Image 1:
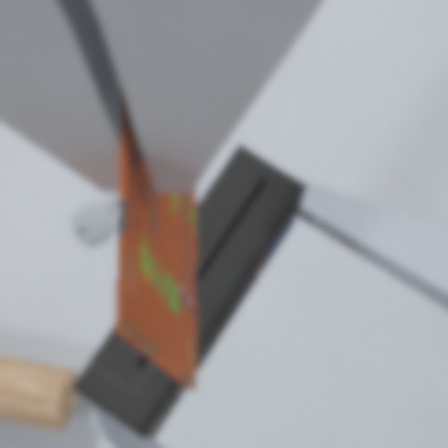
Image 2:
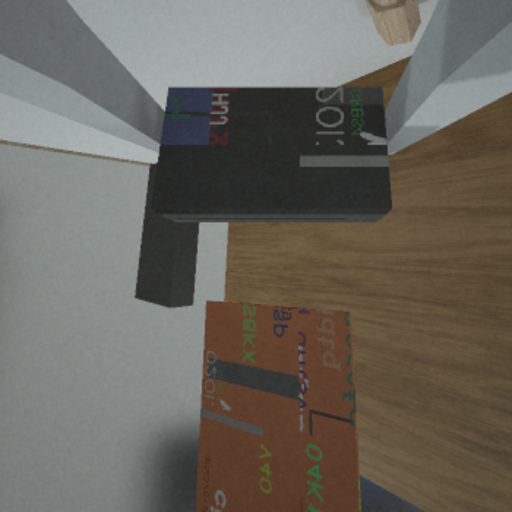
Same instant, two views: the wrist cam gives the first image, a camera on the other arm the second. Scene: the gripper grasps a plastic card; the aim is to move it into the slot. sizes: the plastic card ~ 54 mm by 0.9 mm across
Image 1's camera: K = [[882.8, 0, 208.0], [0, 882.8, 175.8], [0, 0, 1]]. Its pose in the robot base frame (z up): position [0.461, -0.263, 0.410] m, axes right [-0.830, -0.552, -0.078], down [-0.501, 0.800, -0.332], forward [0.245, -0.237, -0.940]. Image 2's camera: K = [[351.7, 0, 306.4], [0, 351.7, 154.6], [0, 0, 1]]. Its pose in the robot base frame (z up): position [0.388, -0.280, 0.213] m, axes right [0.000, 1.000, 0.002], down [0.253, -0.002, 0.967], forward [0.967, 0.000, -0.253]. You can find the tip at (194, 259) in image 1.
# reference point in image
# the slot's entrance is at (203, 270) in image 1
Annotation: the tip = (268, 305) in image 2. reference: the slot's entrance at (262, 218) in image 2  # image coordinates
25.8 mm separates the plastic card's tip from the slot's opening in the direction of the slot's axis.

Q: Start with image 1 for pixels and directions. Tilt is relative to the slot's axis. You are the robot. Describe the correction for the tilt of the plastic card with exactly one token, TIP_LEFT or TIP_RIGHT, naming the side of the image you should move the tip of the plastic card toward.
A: TIP_LEFT

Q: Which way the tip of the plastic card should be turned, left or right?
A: It should be turned to the left.

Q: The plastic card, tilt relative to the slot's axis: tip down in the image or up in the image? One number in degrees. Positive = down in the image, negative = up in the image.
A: 1.0

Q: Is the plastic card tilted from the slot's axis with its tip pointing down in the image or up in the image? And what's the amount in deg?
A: Down, 1.0°

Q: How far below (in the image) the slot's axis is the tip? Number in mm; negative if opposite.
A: 2.6

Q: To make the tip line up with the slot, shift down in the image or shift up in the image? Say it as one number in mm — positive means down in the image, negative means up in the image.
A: -2.6

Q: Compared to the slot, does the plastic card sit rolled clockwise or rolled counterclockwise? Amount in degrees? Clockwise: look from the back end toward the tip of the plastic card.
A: Counterclockwise, 33.8°

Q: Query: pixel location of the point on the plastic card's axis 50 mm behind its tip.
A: (163, 189)

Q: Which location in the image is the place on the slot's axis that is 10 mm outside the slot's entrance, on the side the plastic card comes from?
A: (202, 262)

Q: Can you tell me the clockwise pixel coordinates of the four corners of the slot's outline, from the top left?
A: (259, 181), (264, 184), (143, 364), (138, 361)

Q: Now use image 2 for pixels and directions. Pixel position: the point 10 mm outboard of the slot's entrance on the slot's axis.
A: (261, 250)

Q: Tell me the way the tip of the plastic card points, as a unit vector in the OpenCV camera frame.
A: [-0.02, -0.96, 0.26]

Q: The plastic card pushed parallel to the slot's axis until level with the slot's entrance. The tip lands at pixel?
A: (271, 218)

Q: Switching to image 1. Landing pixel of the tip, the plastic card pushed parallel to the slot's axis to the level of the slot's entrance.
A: (196, 281)

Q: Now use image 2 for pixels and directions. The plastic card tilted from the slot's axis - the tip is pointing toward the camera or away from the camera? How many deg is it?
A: Toward, 3.6°

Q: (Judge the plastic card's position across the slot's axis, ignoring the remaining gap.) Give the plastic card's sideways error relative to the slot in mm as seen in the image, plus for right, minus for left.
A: +3.0 mm

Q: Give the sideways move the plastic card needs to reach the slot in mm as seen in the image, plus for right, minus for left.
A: -3.0 mm
